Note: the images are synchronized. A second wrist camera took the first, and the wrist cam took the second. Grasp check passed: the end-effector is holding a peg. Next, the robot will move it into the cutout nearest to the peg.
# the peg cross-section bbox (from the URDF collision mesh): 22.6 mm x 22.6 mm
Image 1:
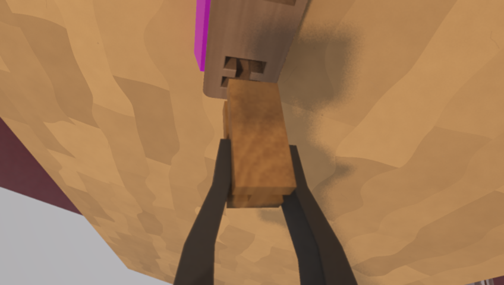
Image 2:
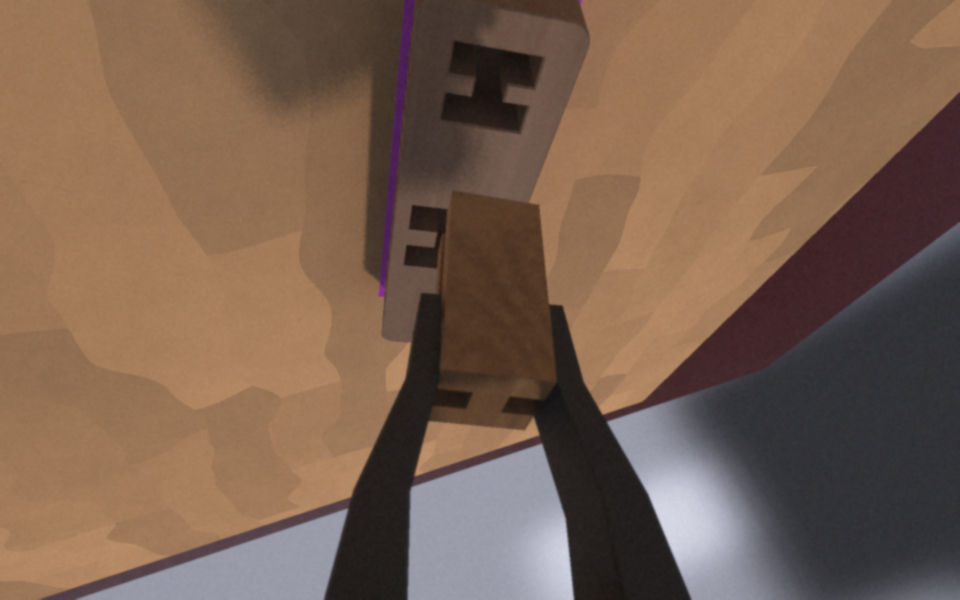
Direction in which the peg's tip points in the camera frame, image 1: [-0.09, -0.85, 0.52]
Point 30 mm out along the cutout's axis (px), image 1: [244, 112]
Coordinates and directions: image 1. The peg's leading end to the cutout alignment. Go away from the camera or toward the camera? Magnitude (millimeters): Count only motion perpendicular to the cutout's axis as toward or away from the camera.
Away, 17.7 mm
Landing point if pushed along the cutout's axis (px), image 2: [480, 143]
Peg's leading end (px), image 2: [486, 229]
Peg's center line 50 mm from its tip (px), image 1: [259, 195]
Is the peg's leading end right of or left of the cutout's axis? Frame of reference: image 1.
Right
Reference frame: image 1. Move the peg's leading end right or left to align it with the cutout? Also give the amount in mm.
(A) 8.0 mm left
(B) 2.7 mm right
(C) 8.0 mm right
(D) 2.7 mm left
D
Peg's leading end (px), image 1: [248, 97]
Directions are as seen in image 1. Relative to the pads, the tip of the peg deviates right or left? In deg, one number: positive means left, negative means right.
+3
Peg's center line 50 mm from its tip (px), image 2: [487, 396]
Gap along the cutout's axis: 35.7 mm
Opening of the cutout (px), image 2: [489, 91]
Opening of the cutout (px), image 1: [242, 75]
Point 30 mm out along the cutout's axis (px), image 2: [496, 162]
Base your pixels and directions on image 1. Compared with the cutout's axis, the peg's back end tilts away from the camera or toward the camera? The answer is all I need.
Away
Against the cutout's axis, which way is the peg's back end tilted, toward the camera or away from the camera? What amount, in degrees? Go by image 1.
Away, 3 deg
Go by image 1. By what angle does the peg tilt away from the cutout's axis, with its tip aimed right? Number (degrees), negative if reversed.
-3
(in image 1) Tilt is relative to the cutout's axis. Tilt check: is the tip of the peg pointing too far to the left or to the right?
left
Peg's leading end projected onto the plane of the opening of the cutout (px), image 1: [246, 51]
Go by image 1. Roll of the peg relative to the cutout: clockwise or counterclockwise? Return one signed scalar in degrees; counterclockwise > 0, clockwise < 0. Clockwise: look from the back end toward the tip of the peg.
0
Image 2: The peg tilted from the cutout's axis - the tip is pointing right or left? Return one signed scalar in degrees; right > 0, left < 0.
+2
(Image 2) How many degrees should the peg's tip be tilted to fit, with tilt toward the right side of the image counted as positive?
-2°
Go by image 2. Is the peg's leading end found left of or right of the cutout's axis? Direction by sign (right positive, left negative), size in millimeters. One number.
-3.8
